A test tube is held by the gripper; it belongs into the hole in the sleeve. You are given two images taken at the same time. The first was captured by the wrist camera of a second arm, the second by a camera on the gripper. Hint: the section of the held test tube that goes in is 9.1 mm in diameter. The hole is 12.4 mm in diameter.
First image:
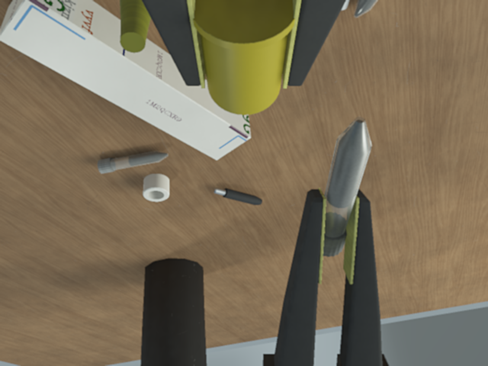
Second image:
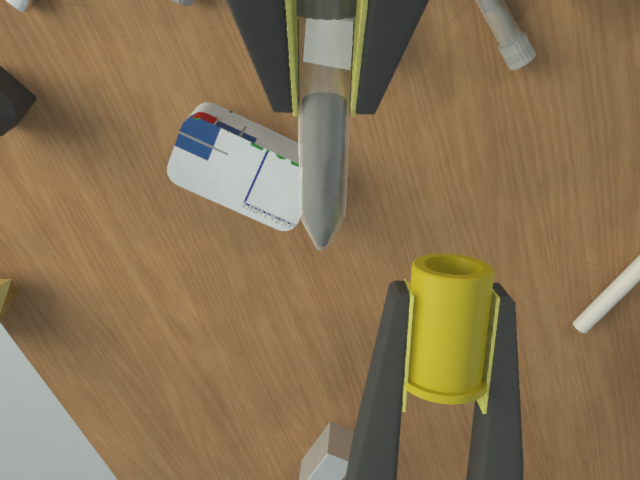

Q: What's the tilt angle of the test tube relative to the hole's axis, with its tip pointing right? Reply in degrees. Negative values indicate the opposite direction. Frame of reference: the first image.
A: -5
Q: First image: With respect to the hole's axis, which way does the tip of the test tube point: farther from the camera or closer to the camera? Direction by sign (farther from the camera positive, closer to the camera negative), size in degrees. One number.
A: +19
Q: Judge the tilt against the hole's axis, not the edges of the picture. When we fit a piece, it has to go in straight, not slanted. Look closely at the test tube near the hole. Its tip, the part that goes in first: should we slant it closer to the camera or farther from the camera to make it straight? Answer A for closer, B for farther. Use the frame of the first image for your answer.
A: A
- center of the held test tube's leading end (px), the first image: (360, 119)
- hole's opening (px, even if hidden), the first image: (243, 83)
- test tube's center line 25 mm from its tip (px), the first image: (343, 184)
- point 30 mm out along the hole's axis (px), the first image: (243, 138)
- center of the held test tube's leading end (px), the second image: (321, 247)
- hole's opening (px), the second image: (452, 265)
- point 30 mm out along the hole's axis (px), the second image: (465, 126)
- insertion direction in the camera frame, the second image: [-0.02, 0.96, 0.29]
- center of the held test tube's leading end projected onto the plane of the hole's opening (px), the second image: (321, 273)
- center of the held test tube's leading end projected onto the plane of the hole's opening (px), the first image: (366, 108)
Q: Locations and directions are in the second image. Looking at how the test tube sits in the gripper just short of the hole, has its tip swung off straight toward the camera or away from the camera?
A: Its tip has swung 19° away from the camera.
